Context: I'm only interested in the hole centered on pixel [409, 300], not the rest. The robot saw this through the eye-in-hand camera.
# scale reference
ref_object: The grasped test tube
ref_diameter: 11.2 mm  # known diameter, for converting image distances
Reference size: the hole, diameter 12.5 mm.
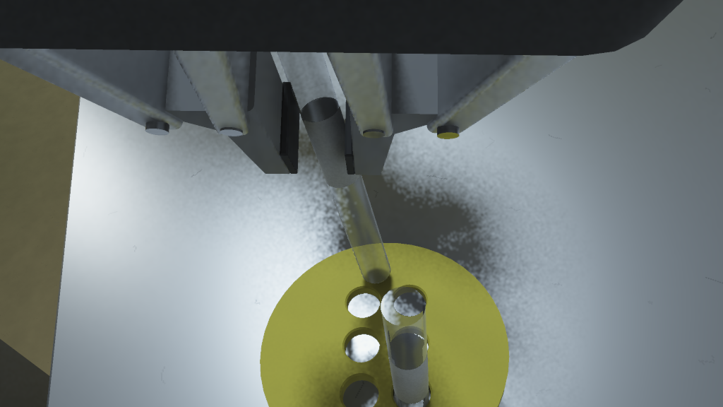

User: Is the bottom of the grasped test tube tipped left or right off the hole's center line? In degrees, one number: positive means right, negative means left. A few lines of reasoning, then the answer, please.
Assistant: Bottom at (376, 272)
50 mm back along its center line: (344, 178)
If it were straight, that would be at (362, 184)
The difference has a component of 18.5 px left
At about 3.19 px/mm, that's 18.5 / 3.19 = 5.8 mm
Its back end leans asin(5.8 / 50) = 7° that way, so its bottom points right
So: +7

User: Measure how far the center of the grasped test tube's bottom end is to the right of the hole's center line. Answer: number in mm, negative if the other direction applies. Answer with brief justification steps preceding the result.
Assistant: Bottom at (376, 272), hole at (409, 300)
Gap along the axis ≈ 2.7 mm
Pushed straight in, it lands at (377, 276)
Its miss has a component of 28.9 px left
Scale that way ≈ 2.66 px/mm
Offset = 28.9 / 2.66 = 10.9 mm
So: -10.9

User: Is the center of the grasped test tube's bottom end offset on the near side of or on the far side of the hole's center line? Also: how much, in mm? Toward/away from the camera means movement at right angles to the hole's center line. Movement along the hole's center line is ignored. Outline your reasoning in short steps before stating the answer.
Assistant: Bottom at (376, 272), hole at (409, 300)
Gap along the axis ≈ 2.7 mm
Pushed straight in, it lands at (377, 276)
Its miss has a component of 27.7 px to the far side
Scale that way ≈ 2.3 px/mm
Offset = 27.7 / 2.3 = 12.0 mm
So: far side, 12.0 mm

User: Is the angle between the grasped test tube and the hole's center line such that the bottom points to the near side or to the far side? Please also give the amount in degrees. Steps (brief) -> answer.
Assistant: Bottom at (376, 272)
50 mm back along its center line: (344, 178)
If it were straight, that would be at (362, 184)
The difference has a component of 9.2 px to the far side
At about 2.35 px/mm, that's 9.2 / 2.35 = 3.9 mm
Its back end leans asin(3.9 / 50) = 4° that way, so its bottom points to the near side
So: near side, 4 deg
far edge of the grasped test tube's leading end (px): (375, 262)
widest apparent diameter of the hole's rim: 34 px
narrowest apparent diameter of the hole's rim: 30 px
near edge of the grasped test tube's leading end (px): (377, 283)
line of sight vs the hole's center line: 30 deg
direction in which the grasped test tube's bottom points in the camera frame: [0.22, 0.68, 0.70]
